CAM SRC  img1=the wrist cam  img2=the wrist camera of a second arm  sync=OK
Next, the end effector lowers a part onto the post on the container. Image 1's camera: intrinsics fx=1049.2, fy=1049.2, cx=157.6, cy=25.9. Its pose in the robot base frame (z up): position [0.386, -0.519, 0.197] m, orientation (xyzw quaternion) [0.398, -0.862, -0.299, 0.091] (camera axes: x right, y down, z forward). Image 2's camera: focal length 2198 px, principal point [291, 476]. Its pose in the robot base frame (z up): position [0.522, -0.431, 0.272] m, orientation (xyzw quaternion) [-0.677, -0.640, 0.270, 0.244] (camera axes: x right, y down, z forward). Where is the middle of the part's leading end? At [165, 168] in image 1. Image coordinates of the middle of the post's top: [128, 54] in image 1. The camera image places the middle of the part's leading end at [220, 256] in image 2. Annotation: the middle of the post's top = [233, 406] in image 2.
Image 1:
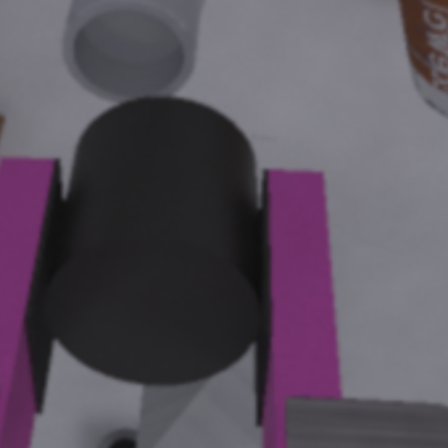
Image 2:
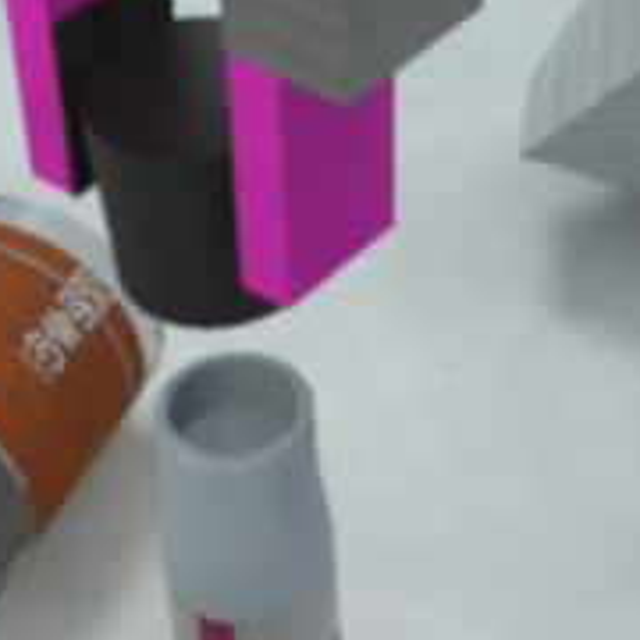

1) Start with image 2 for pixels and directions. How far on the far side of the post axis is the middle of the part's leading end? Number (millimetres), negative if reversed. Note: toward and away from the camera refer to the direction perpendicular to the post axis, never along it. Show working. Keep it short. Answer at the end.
Image 2: leading end at [220, 256], post at [233, 406]
Image 1: leading end at [165, 168], post at [128, 54]
Let g be the gap along the axis, d the offset away from image 2's camera, and s the offset to the right in image 2
s ≈ 0.3 mm
In image 2 it looks 19.1 mm out along the axis: 0.7 g + 0.71 d = 19.1
In image 1 it looks 8.0 mm across the axis (right is positive): 0.81 d - 0.59 s = 8.0
Solving: g = 17.0 mm, d = 10.1 mm
Final answer: +10.1

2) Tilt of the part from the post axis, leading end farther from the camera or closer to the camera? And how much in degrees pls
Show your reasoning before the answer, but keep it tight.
Leading end at [220, 256]
20 mm back along its center line: [199, 135]
If it were straight, that would be at [207, 132]
The difference has a component of 2.6 px closer to the camera
At about 5.22 px/mm, that's 2.6 / 5.22 = 0.5 mm
Its back end leans asin(0.5 / 20) = 1° that way, so its leading end points farther from the camera
Final answer: 1° farther
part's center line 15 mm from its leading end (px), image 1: [158, 242]
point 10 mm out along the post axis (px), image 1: [121, 96]
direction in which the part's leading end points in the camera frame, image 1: [0.06, -0.55, 0.84]
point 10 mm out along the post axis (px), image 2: [227, 350]
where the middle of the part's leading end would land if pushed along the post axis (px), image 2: [230, 351]
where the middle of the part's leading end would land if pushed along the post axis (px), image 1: [173, 93]

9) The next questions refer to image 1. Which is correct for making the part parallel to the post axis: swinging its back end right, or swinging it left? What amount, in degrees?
1° left
